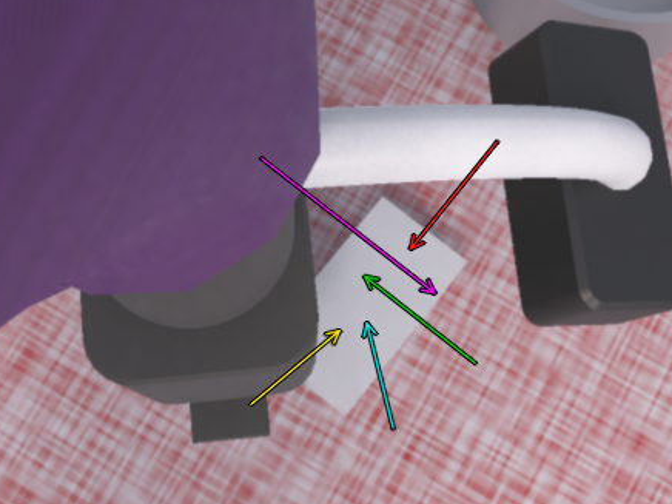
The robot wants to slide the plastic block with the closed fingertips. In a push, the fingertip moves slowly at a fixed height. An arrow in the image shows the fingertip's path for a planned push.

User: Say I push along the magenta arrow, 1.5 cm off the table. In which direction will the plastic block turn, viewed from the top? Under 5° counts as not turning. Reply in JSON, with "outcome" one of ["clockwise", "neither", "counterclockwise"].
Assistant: {"outcome": "clockwise"}

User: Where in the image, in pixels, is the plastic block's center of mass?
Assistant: (363, 307)

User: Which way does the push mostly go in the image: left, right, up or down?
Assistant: right

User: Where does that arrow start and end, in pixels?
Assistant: From (261, 158) to (434, 292)
